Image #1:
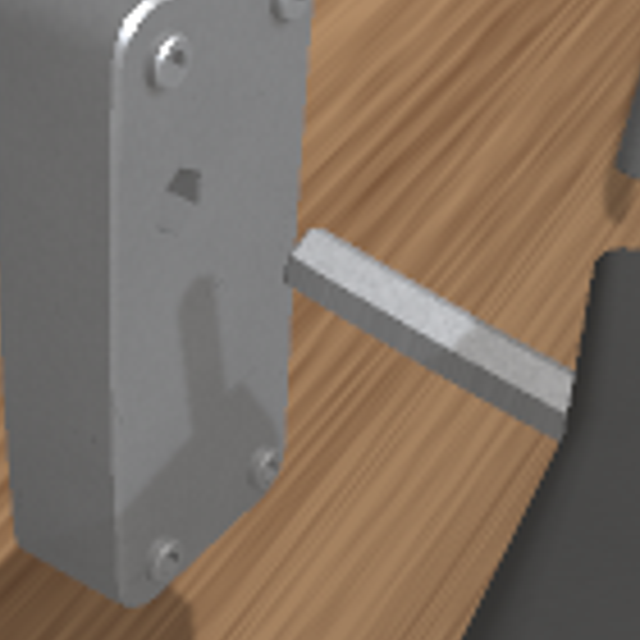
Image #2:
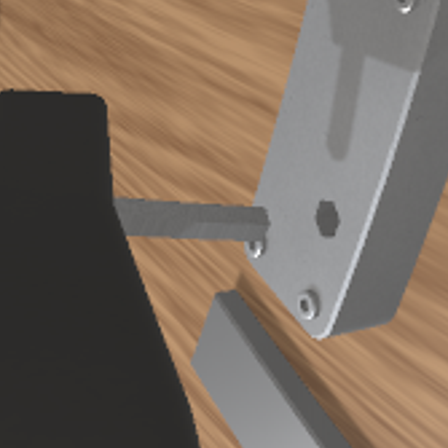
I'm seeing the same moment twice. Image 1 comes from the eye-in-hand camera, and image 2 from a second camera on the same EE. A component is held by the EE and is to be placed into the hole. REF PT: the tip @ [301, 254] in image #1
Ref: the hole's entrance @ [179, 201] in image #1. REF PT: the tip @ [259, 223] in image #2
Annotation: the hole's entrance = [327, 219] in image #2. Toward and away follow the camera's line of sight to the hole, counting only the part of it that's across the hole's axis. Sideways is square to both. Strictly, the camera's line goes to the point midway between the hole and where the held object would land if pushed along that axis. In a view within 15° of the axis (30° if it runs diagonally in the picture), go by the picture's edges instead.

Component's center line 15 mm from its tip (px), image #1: [460, 347]
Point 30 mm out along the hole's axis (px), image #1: [501, 334]
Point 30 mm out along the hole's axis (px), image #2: [146, 240]
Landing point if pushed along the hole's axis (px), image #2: [326, 214]
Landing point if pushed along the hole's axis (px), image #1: [183, 203]

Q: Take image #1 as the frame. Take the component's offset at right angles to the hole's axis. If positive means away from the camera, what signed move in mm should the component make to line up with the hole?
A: -1 mm

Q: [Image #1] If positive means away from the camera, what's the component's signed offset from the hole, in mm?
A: +1 mm

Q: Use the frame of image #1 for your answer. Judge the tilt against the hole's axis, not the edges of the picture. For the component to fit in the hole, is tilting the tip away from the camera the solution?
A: Yes

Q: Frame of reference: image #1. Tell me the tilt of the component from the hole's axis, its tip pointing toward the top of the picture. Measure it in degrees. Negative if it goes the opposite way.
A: +8

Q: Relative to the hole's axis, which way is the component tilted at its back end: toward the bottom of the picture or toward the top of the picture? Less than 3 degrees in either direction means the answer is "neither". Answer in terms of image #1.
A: Down
